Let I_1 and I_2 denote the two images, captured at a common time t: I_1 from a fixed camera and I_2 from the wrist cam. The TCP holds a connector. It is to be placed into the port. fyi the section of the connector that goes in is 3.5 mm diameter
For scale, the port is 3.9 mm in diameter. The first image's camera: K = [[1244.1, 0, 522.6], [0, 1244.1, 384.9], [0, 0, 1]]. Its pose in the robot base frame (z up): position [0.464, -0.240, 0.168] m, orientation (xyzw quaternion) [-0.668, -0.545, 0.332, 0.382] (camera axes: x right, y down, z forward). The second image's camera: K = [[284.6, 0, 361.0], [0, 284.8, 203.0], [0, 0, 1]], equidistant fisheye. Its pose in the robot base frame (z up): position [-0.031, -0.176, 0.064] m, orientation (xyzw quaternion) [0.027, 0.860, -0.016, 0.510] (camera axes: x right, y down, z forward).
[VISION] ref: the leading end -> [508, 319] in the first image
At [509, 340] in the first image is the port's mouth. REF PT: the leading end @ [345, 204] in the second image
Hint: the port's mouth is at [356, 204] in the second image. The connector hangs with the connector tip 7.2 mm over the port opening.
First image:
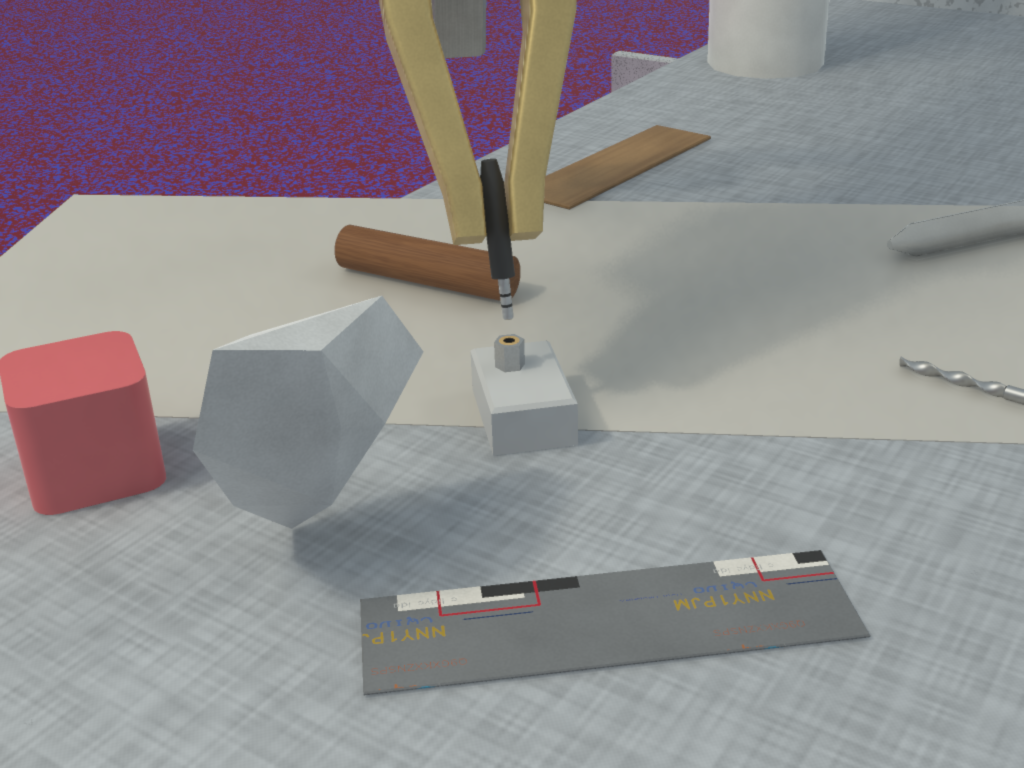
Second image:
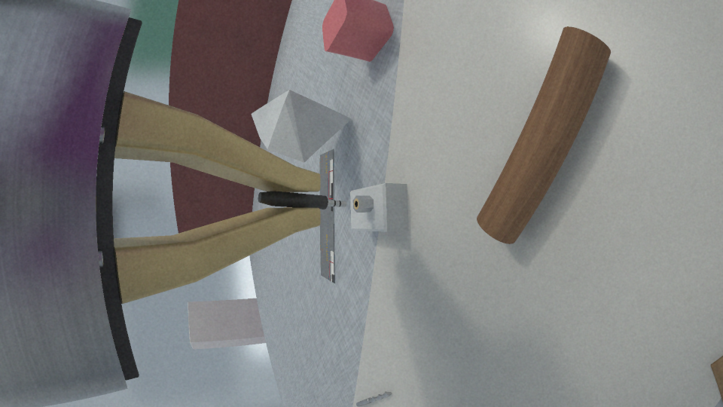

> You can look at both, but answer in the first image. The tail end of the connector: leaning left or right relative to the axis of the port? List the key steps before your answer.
Leading end at [508, 319]
50 mm back along its center line: [489, 161]
If it were straight, that would be at [502, 167]
The difference has a component of 13.6 px left
At about 3.33 px/mm, that's 13.6 / 3.33 = 4.1 mm
Its tail end leans asin(4.1 / 50) = 5° that way, so its leading end points right
So: Left

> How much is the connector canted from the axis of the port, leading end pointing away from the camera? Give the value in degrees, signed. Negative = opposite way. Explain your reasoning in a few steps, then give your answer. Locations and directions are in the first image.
If it were straight, the connector would be seen about 64° from end-on
It's seen about 74° from end-on
Its tail end leans 74 - 64 = 10° away from the camera, so its leading end points toward the camera
So: -10

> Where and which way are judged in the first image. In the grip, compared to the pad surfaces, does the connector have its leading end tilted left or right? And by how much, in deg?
Right, 4 degrees
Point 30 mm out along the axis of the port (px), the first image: [505, 253]
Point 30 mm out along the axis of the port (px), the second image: [306, 204]
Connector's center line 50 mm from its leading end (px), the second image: [260, 197]
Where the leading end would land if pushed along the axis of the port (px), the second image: [357, 204]
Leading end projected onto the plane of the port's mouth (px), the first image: [509, 339]
